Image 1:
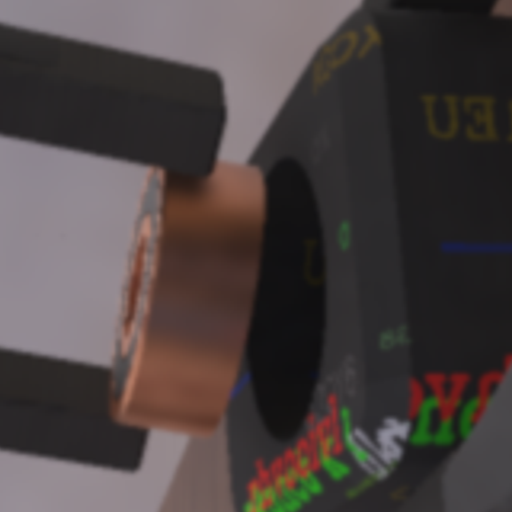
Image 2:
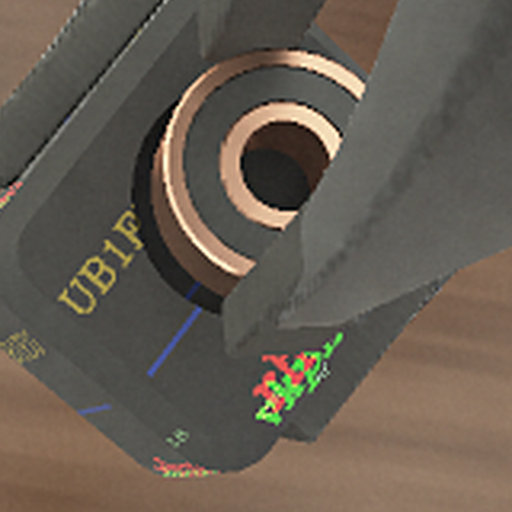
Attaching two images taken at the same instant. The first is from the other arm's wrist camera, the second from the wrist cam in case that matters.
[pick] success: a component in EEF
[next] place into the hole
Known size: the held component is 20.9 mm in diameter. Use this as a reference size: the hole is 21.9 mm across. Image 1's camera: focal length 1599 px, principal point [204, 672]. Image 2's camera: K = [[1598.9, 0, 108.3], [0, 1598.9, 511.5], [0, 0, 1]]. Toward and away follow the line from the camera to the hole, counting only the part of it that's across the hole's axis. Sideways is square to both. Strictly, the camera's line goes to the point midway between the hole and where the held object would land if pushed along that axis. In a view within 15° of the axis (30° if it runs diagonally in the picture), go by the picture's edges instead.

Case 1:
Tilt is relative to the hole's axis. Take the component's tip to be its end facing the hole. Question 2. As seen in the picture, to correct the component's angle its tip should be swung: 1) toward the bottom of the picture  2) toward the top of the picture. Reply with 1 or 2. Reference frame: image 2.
2
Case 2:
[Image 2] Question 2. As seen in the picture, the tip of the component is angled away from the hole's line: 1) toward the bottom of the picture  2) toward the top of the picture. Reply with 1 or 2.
1
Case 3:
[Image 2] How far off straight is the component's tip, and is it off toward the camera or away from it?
6.9°, away from the camera
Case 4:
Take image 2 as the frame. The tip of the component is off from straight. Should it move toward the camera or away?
toward
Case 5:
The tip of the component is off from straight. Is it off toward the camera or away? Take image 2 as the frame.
away
